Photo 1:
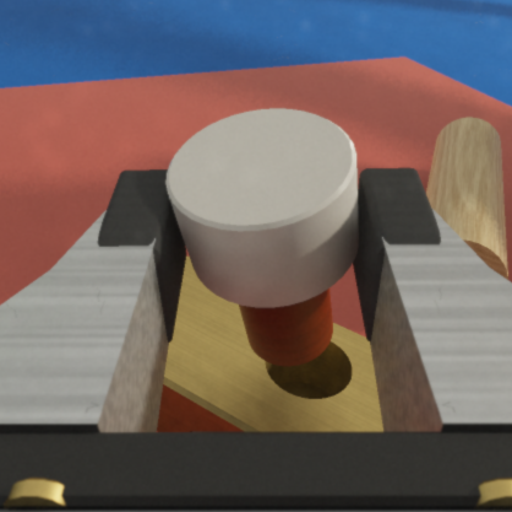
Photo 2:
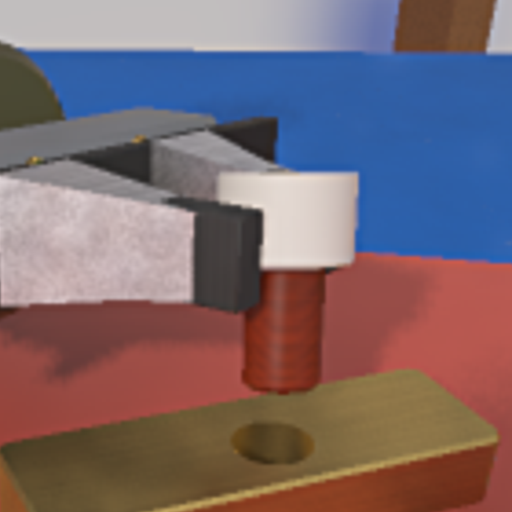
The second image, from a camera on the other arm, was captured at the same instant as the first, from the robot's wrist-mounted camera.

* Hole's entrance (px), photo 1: (308, 364)
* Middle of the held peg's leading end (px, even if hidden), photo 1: (290, 332)
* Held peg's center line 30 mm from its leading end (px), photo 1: (268, 210)
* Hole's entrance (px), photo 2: (272, 442)
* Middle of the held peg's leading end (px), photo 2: (281, 387)
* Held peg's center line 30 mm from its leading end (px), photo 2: (286, 225)
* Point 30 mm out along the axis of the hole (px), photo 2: (287, 298)
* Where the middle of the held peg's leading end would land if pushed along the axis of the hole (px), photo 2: (276, 430)
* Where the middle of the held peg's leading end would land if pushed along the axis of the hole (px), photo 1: (284, 370)

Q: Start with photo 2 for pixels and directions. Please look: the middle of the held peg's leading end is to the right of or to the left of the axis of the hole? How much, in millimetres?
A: Right, 0.5 mm

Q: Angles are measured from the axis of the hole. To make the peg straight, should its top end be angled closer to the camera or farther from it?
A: It should be angled closer to the camera.

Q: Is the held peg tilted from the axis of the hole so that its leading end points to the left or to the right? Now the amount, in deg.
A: Right, 4°

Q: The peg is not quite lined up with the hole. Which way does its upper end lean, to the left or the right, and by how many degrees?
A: To the left, 4°

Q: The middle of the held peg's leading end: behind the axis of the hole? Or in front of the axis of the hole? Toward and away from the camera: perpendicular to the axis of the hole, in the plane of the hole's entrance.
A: Behind

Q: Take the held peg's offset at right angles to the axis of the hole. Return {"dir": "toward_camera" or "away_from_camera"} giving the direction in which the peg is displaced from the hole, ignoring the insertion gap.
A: {"dir": "away_from_camera"}
